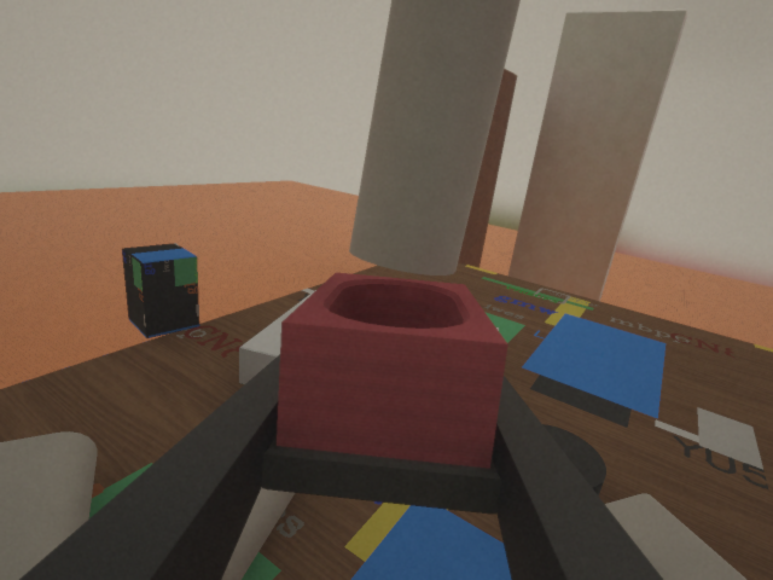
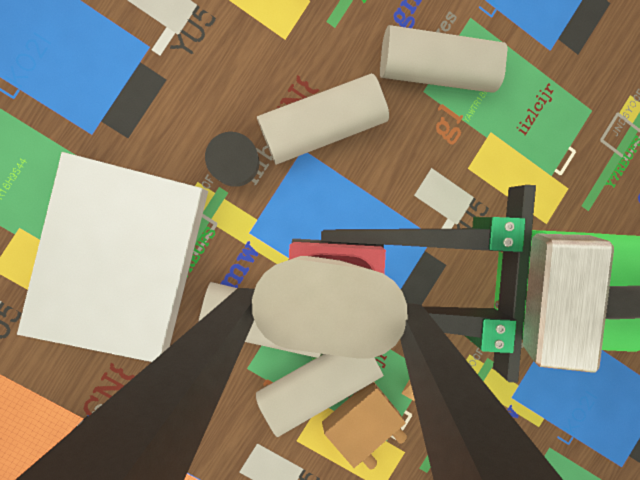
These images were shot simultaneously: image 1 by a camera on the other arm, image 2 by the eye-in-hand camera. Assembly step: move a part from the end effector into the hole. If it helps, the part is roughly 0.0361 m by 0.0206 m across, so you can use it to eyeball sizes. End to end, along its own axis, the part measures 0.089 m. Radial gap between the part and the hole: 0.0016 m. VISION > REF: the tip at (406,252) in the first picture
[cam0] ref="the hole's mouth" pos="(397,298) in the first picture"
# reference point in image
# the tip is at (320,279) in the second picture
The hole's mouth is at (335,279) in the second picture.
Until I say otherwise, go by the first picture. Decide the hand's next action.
Swing the part's tail end 6° left and 4° away from the camera, pivoting on its tip. Turn it 5° counterclockwise, as seen from its tail end. Shift the part 7.3 mm toward the camera. Then slide it straight in.

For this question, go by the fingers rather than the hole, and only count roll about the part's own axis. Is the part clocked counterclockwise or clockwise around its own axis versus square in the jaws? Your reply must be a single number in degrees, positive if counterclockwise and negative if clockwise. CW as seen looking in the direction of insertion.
-3

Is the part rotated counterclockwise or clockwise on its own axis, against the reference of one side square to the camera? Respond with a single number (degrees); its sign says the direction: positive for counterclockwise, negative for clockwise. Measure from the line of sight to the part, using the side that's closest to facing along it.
-4
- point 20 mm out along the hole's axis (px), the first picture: (407,193)
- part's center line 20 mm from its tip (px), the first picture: (426,153)
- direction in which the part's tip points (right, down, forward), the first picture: [-0.19, 0.95, 0.26]
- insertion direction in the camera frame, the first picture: [-0.09, 0.98, 0.19]
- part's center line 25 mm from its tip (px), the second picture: (321,284)
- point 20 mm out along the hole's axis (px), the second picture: (335,287)
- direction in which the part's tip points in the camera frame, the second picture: [-0.02, 0.03, 1.00]
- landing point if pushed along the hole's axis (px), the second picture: (321,276)
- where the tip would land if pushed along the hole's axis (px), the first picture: (402,291)
